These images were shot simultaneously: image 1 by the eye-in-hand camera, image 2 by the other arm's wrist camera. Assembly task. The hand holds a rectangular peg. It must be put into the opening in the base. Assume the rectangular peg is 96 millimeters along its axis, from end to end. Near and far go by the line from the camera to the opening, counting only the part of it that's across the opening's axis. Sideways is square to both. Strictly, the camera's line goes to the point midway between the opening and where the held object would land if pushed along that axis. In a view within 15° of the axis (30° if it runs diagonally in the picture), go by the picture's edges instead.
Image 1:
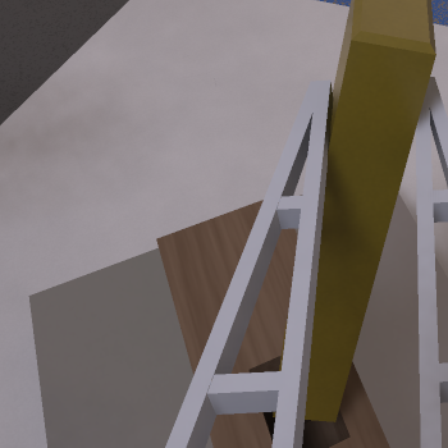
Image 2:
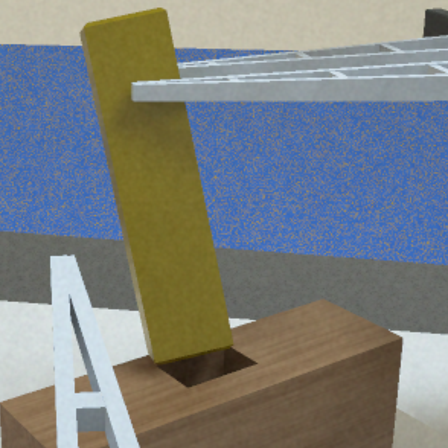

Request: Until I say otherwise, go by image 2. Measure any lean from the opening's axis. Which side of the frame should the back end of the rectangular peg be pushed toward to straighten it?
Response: Right
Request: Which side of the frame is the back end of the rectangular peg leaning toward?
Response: Left
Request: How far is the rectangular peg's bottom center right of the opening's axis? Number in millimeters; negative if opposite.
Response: -4.7
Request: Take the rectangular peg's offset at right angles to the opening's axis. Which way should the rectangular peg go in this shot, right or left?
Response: It should go right.
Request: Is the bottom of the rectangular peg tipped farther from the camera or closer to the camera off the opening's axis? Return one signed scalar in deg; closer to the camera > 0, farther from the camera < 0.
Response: +12
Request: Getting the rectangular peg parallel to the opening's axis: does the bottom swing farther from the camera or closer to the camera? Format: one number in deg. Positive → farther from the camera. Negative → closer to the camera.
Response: +12
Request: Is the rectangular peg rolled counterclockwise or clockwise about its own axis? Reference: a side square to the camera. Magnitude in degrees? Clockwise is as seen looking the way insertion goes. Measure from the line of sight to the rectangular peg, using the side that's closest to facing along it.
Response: 9 degrees counterclockwise
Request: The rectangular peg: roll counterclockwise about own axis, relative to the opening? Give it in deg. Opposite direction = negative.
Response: -24
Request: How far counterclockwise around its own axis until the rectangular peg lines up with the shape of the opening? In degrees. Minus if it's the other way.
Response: +24
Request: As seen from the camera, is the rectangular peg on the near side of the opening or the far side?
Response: far
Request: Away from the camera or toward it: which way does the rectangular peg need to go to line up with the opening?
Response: toward
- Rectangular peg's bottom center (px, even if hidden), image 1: x=308, y=376
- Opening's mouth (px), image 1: x=297, y=402
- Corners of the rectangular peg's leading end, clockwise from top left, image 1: x=288, y=336, x=334, y=341, x=329, y=420, x=278, y=415
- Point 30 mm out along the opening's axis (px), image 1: x=277, y=330
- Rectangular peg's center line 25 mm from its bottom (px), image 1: x=326, y=300
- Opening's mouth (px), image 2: x=207, y=364
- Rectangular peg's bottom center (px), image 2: x=190, y=352
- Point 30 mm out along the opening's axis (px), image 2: x=208, y=267
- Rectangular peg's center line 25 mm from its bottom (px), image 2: x=173, y=268
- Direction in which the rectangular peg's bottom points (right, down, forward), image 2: [0.21, 0.97, 0.13]
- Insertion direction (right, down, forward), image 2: [0.03, 0.93, 0.36]
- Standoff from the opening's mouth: 3.1 mm
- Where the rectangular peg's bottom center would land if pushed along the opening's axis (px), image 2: x=190, y=362
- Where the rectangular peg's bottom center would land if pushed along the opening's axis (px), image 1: x=309, y=383
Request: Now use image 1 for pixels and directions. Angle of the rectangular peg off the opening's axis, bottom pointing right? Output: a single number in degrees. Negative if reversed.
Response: -17
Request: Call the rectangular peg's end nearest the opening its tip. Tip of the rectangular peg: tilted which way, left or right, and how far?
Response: 17° to the left
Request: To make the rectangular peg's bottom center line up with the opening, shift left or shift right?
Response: Left
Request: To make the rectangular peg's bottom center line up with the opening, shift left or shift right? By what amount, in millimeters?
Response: 3.6 mm left
